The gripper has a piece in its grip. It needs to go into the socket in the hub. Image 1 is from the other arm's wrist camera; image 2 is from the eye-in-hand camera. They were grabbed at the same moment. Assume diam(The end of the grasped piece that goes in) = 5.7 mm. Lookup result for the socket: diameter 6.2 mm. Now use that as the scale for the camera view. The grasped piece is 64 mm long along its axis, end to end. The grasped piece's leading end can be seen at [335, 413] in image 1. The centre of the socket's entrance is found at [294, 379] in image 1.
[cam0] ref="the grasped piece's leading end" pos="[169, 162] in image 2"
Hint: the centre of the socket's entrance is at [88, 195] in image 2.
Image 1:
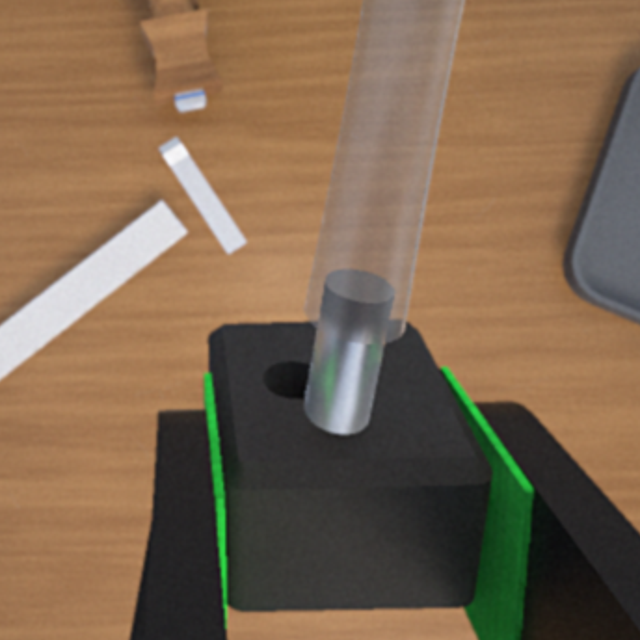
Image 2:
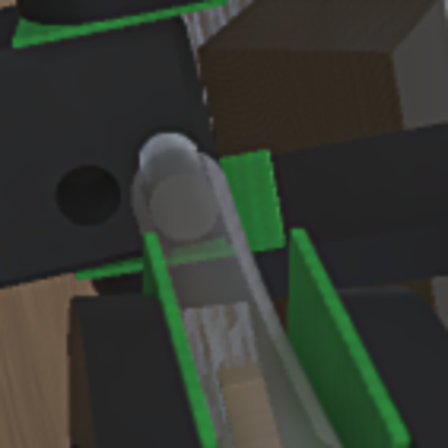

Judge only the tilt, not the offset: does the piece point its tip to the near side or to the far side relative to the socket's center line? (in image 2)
Far side
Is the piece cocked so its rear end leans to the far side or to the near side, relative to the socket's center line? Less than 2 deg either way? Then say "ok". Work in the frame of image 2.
Near side
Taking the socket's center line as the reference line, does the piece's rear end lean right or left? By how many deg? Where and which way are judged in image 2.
1 deg left
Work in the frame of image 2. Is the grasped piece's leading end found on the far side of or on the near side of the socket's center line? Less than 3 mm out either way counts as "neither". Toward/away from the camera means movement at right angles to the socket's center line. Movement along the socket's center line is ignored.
neither
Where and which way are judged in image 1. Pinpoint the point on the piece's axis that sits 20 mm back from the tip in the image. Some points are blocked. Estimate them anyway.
[374, 208]
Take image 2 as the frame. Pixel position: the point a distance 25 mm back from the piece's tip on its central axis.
[200, 258]
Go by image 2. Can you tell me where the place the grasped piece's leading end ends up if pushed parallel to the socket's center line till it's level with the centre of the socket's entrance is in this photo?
[166, 152]
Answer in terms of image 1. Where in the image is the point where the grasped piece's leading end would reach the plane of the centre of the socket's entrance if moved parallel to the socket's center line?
[334, 434]
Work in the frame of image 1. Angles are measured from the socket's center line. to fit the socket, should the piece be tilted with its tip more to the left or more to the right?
right
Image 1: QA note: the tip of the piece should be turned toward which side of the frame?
Right
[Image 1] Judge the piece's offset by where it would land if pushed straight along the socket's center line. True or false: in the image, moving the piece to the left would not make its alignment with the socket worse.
True
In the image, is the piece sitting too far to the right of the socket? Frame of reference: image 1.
Yes
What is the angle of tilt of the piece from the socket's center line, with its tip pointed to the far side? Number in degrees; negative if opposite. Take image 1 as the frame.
-2
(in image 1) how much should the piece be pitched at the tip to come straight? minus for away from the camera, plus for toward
-2°
